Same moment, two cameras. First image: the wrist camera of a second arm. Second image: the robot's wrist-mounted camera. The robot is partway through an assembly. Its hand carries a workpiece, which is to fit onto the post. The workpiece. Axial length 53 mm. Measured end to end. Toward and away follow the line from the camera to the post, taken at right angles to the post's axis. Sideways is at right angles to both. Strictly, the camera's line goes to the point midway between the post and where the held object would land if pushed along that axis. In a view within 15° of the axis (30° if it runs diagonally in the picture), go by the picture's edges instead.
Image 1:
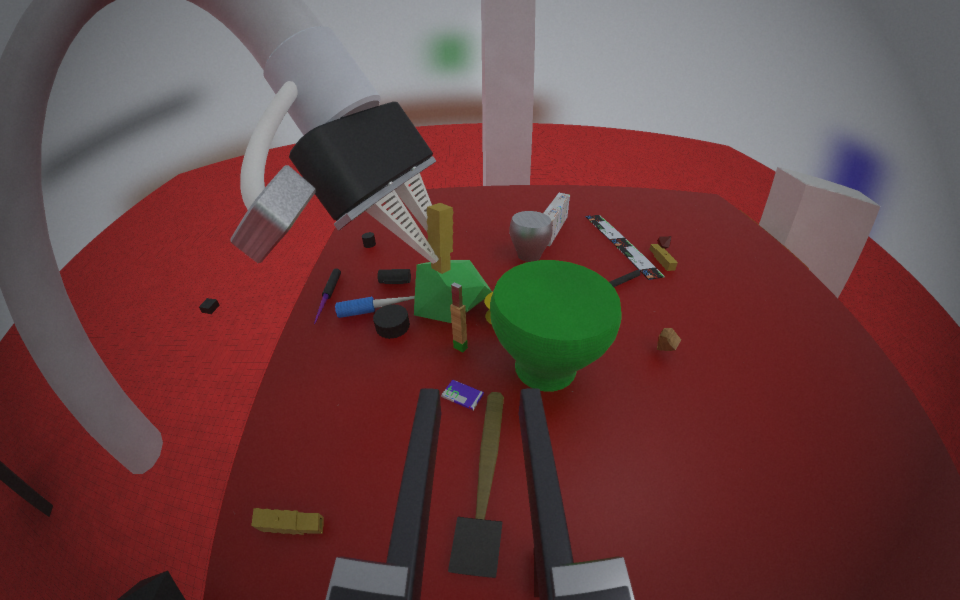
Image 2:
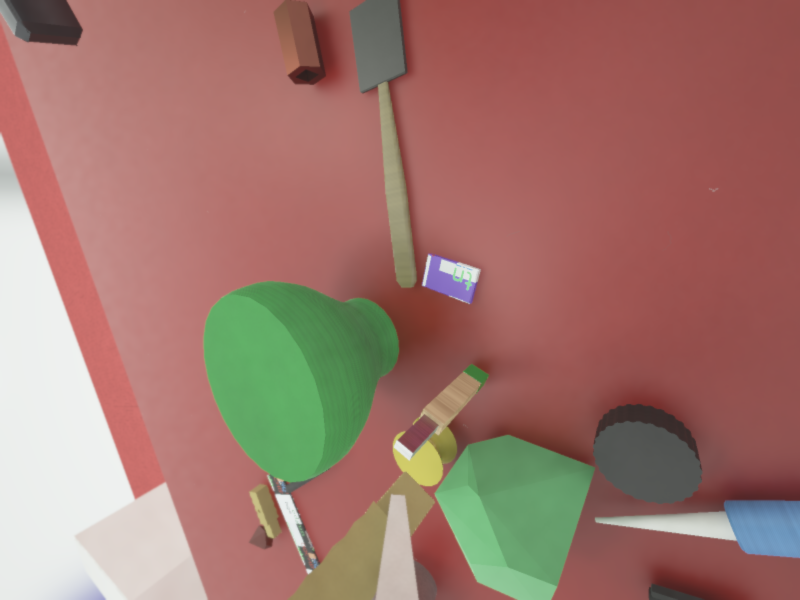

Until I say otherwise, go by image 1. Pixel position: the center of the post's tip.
[456, 285]
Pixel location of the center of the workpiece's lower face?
[440, 269]
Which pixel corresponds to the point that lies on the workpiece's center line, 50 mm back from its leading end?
[439, 210]
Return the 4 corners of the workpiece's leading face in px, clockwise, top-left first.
[430, 268], [439, 264], [450, 270], [441, 274]
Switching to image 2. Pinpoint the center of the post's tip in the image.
[403, 450]
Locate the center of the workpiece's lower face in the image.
[415, 491]
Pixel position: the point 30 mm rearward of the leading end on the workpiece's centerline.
[352, 571]
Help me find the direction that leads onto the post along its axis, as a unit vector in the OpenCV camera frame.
[0.57, -0.22, 0.79]
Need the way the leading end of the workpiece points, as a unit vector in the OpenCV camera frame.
[0.59, -0.29, 0.75]
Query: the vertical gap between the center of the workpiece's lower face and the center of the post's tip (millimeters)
12.3 mm
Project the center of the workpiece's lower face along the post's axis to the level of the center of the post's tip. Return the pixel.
[433, 469]
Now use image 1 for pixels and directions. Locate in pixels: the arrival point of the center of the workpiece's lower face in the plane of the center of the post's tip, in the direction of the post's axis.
[441, 281]
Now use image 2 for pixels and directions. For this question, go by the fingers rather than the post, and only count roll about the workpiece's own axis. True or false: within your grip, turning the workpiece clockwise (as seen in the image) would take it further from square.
True
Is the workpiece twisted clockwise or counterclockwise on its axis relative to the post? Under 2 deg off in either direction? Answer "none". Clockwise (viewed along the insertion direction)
Clockwise
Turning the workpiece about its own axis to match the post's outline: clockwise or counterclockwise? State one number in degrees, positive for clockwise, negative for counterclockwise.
-8
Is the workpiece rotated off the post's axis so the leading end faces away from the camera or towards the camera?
Towards
